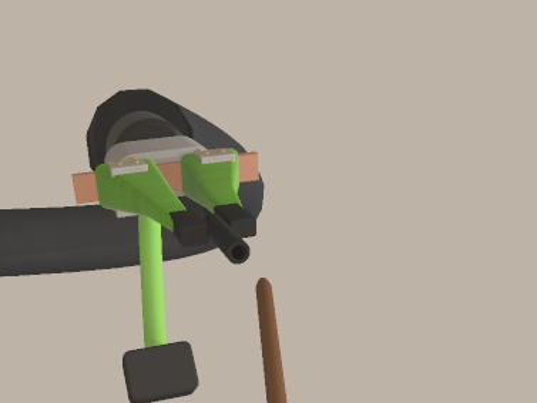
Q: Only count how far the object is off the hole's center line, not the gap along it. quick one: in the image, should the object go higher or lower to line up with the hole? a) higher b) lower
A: a
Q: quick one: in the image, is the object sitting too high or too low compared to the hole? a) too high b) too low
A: b
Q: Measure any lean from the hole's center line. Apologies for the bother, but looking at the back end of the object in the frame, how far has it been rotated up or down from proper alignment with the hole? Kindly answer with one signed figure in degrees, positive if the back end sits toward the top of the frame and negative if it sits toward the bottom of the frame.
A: -15°
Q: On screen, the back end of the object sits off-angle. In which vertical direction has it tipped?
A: Down
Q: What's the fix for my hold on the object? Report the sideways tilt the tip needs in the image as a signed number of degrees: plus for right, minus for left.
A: -14°
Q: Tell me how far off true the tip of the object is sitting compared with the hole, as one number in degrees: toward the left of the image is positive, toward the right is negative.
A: -14°
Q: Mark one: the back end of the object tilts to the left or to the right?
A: left
